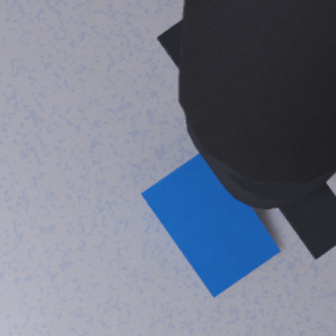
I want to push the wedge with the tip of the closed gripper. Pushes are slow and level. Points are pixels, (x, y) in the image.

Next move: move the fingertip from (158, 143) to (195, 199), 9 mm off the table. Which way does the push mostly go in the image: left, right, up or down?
down

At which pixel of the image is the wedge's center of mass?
(202, 210)

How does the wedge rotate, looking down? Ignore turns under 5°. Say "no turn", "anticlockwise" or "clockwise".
no turn
